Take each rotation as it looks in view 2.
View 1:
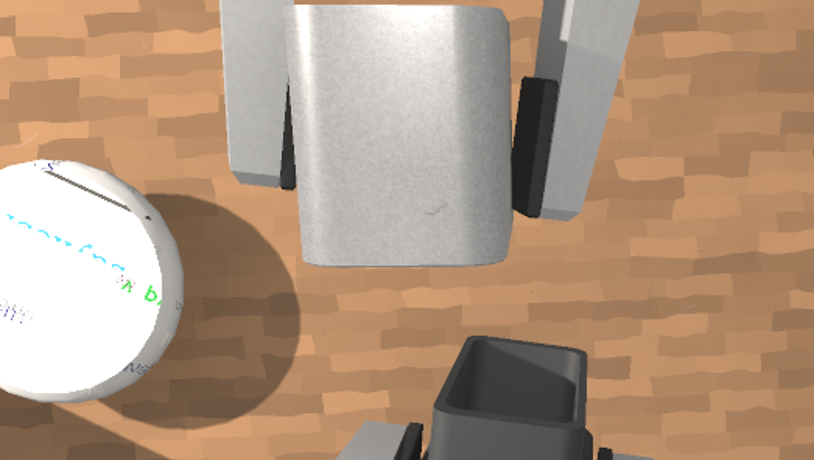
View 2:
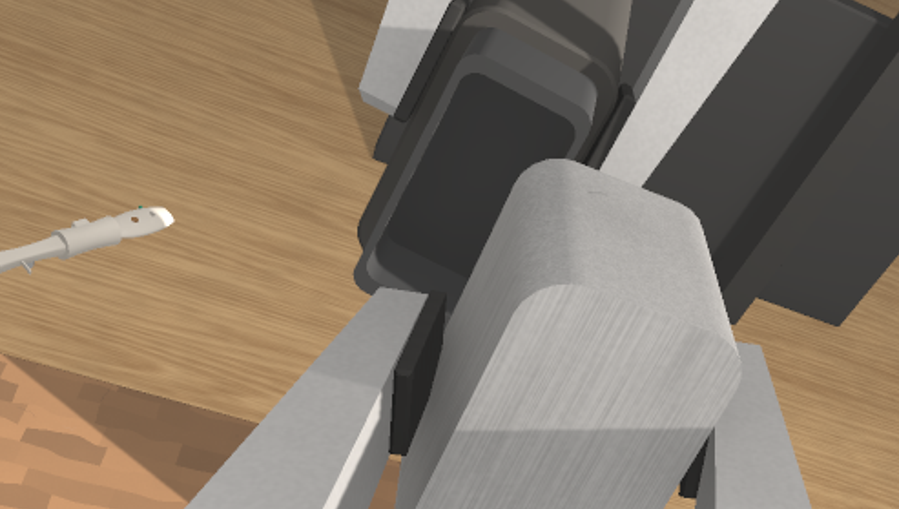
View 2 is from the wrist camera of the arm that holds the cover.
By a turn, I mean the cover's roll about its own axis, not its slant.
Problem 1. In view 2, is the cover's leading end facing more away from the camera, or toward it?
away
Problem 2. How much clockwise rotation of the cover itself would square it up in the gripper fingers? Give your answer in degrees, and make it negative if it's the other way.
-17.7
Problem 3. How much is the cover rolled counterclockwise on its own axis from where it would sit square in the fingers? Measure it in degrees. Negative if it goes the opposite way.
-17.7
